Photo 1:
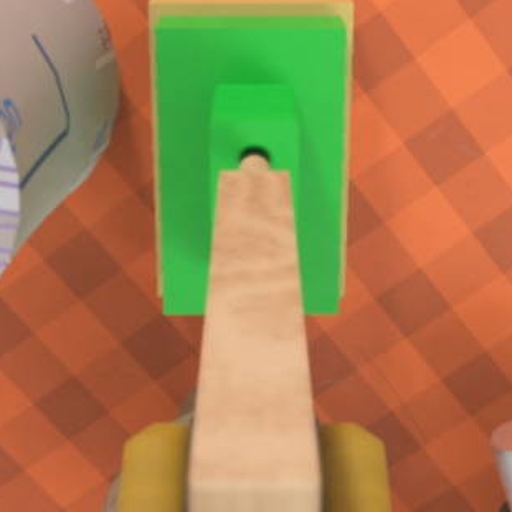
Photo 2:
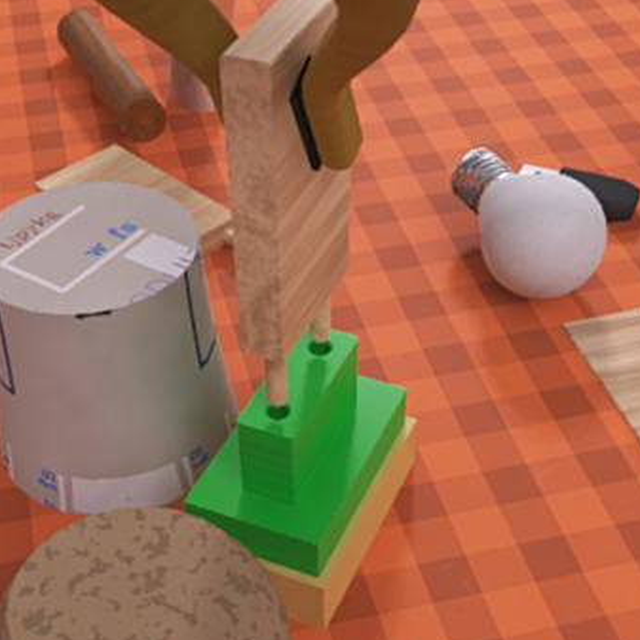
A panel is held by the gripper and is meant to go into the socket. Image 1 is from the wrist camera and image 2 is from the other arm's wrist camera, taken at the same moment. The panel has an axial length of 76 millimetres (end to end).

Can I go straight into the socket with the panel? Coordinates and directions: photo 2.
Yes. It's lined up and straight, so slide it straight in.

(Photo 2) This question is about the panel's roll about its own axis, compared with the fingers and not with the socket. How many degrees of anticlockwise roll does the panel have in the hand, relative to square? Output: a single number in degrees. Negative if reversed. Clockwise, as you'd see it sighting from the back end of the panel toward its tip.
0.0

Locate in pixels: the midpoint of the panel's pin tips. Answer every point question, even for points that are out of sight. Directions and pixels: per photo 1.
[254, 237]

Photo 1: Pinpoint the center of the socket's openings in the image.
[254, 230]

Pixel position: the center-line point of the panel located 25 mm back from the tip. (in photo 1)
[254, 321]

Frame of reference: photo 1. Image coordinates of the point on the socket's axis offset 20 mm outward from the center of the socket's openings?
[254, 292]

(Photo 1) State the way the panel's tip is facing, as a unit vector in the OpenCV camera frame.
[0.00, -0.29, 0.96]

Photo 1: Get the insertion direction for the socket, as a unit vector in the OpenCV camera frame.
[0.00, -0.29, 0.96]

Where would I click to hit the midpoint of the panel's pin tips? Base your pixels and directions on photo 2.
[299, 368]

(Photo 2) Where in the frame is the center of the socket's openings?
[299, 377]

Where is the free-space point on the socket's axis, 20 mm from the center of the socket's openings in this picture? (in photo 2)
[297, 302]

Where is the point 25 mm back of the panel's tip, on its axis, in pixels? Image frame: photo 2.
[296, 271]

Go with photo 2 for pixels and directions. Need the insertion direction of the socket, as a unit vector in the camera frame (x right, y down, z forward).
[0.02, 0.69, 0.73]

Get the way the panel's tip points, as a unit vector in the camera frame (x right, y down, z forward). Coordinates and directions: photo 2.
[0.02, 0.69, 0.73]

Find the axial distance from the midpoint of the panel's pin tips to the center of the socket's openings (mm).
2.7

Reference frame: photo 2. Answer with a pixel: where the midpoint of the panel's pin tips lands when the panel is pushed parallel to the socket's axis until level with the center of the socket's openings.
[299, 377]

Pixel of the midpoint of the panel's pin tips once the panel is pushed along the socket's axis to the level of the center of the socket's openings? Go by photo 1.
[254, 230]
